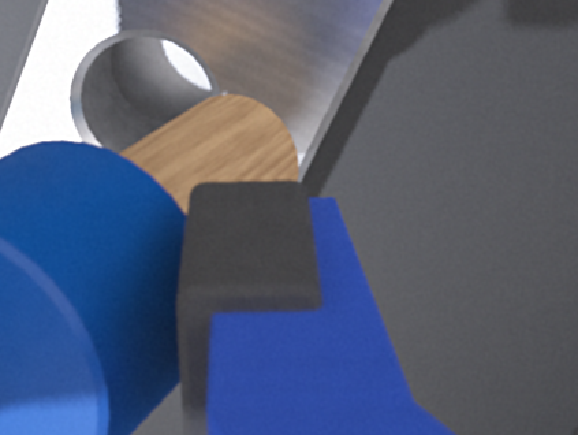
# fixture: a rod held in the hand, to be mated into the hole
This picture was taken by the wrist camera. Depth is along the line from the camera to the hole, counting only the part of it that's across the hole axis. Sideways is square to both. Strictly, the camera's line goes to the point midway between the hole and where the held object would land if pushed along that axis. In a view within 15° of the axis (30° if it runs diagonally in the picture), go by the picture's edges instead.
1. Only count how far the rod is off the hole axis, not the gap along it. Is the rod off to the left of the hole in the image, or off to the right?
It's off to the right.

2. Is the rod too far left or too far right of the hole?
right

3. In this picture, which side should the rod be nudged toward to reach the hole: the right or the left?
It should be nudged toward the left.

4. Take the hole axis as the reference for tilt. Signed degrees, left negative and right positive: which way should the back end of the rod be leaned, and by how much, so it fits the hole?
+16°

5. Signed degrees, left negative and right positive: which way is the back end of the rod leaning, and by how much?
-16°
